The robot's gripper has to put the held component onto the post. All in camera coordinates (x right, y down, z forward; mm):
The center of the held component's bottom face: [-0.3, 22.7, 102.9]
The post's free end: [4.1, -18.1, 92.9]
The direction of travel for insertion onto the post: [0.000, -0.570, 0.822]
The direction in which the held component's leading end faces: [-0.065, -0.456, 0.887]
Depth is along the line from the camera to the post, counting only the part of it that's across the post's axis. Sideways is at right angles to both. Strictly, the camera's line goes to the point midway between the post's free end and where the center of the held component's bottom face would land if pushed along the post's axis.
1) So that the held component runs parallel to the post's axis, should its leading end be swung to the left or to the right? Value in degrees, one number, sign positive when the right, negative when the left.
4.0
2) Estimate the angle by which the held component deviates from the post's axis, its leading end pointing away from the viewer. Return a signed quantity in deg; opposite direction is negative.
7.4
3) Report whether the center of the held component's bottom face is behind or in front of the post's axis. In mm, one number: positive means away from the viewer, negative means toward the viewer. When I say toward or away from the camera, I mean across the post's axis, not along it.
39.0
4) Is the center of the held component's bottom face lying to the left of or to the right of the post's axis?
Left
